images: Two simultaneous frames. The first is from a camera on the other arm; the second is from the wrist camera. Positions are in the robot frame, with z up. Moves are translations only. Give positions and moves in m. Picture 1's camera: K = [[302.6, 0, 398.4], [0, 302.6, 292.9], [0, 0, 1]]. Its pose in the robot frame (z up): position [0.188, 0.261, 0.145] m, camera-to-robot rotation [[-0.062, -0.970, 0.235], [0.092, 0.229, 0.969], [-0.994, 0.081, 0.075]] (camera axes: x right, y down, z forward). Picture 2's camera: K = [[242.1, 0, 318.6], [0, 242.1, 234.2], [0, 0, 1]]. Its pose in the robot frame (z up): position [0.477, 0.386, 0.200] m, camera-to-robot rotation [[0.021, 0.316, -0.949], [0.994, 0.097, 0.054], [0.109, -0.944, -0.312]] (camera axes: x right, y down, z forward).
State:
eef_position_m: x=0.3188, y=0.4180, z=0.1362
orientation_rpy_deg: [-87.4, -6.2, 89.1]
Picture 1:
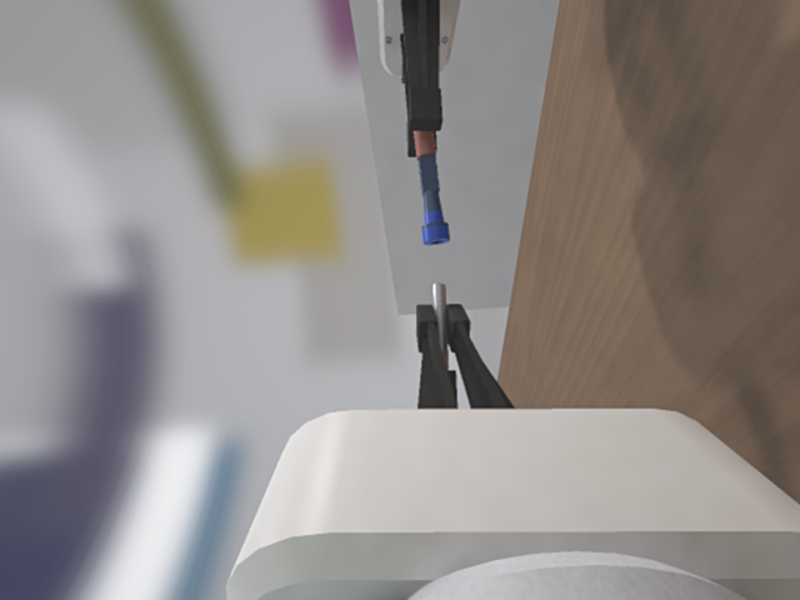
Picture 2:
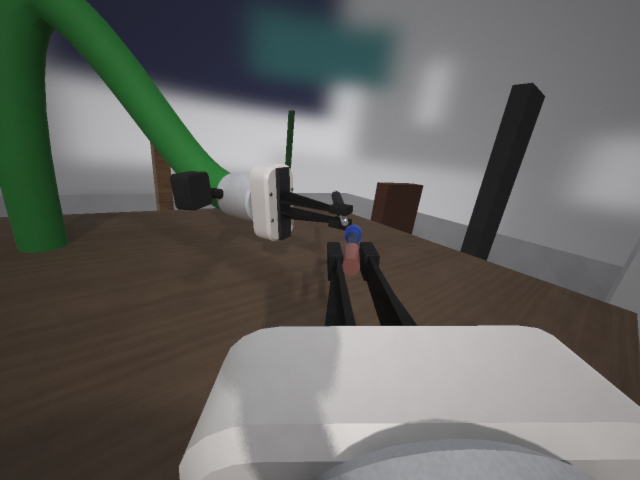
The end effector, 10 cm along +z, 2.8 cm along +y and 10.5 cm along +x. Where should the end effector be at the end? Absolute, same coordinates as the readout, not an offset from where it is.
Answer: x=0.4238, y=0.4460, z=0.2362
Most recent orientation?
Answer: [-87.4, -6.2, 89.1]
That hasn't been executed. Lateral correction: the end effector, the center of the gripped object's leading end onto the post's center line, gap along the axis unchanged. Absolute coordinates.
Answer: x=0.3187, y=0.4129, z=0.1359
